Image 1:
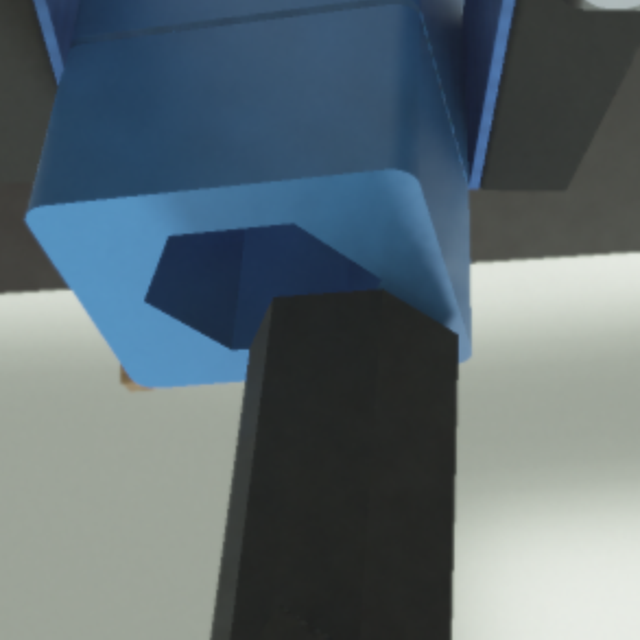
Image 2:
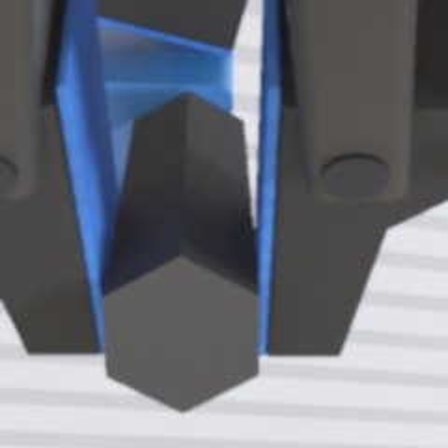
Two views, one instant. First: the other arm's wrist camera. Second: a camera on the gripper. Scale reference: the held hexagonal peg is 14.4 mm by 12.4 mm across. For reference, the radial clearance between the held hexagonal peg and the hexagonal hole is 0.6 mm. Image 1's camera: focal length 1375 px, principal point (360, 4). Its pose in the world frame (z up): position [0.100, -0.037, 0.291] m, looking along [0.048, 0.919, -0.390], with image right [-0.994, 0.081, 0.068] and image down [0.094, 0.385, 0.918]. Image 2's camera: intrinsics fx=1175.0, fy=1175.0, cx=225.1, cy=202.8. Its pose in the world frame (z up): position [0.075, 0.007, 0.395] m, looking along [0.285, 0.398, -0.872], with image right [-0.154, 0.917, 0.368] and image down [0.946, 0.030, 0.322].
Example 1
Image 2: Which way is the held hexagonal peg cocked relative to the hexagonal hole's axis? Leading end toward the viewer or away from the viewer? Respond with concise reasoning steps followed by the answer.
If it were straight, the held hexagonal peg would be seen about 18° from end-on
It's seen about 20° from end-on
Its back end leans 20 - 18 = 2° away from the viewer, so its leading end points toward the viewer
=> toward

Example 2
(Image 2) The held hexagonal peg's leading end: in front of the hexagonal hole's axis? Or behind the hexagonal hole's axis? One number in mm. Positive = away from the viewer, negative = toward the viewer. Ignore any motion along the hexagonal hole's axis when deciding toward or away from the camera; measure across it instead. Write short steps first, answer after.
Image 2: leading end at (189, 150), hexagonal hole at (133, 185)
Image 1: leading end at (352, 341), hexagonal hole at (260, 290)
Let g be the gap along the axis, d the offset away from image 2's camera, and s the offset to the right in image 2
s ≈ 5.6 mm
In image 2 it looks -5.3 mm out along the axis: 0.35 g + 0.94 d - 0.05 s = -5.3
In image 1 it looks 2.7 mm out along the axis: 0.85 g + 0.09 d + 0.52 s = 2.7
Solving: g = 0.3 mm, d = -5.5 mm
=> -5.5

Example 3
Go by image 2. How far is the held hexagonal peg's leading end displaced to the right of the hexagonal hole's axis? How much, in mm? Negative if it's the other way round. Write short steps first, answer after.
Leading end at (189, 150), hexagonal hole at (133, 185)
Gap along the axis ≈ 0.4 mm
Pushed straight in, it lands at (189, 149)
Its miss has a component of 48.8 px to the right
Scale that way ≈ 8.8 px/mm
Offset = 48.8 / 8.8 = 5.5 mm
=> 5.5

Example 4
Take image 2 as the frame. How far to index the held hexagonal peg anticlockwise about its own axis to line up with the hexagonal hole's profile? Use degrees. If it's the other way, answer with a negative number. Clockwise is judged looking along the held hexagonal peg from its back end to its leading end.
-2

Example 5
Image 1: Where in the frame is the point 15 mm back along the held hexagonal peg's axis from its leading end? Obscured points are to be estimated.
(333, 571)

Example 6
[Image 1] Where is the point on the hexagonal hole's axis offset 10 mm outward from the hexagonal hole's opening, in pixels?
(246, 437)

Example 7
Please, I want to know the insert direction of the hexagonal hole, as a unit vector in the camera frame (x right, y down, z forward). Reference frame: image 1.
[0.04, -0.72, 0.70]

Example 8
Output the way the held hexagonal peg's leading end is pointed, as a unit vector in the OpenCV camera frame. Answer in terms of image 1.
[0.07, -0.74, 0.67]

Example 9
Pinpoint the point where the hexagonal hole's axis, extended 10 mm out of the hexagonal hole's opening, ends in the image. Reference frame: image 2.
(126, 217)

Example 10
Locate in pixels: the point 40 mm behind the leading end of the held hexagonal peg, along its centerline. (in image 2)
(182, 322)

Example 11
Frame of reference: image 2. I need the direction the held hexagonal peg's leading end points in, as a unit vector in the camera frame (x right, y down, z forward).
[-0.01, -0.39, 0.92]

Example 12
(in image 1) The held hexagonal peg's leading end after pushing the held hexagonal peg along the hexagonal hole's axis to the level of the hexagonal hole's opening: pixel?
(352, 335)

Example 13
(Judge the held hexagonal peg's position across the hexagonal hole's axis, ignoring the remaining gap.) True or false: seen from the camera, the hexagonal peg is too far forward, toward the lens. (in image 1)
False

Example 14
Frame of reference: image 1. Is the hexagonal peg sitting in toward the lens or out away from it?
out
